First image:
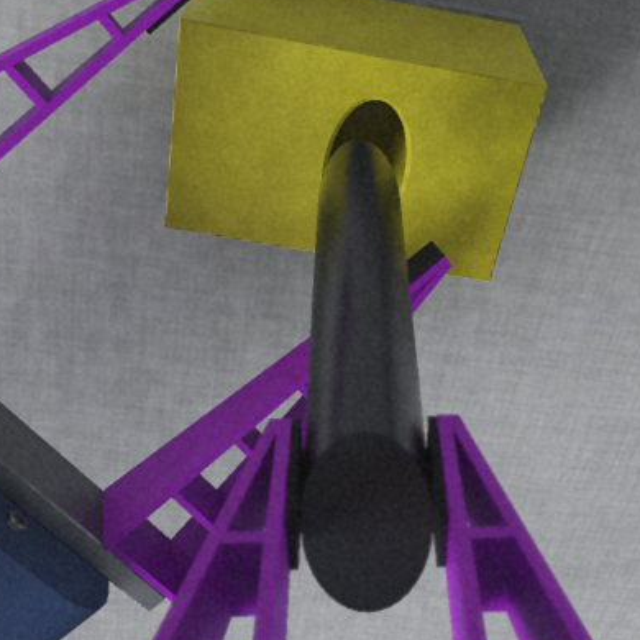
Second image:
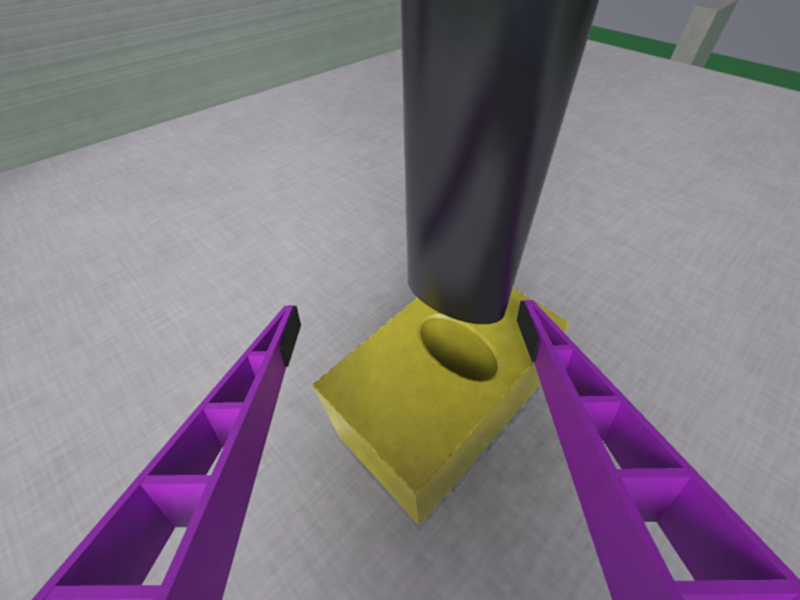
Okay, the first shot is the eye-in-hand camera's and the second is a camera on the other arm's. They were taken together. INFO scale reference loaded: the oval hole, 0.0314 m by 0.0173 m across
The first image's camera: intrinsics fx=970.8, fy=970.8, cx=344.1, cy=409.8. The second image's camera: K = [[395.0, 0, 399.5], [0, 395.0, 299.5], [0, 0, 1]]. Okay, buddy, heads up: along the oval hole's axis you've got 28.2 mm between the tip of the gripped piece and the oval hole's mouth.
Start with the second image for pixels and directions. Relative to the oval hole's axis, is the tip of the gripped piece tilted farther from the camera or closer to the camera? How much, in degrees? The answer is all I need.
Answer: Closer, 0.8°
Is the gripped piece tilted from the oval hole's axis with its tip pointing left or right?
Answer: Left
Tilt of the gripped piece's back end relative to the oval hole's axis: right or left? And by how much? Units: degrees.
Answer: Right, 1.5°
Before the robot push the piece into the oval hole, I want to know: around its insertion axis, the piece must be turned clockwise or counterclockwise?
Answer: Clockwise
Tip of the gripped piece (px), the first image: x=359, y=214
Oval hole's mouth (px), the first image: x=366, y=170
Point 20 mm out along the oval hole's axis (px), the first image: x=365, y=207
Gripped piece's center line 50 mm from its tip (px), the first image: x=362, y=352
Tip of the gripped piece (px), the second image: x=454, y=293
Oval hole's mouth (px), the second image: x=457, y=346
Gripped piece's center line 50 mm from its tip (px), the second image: x=475, y=124
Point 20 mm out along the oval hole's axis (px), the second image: x=461, y=311
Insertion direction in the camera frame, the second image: [0.06, 0.61, 0.79]
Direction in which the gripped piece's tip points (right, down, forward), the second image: [0.03, 0.62, 0.78]
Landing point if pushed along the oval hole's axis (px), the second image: x=450, y=345
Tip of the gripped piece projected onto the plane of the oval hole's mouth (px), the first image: x=361, y=161
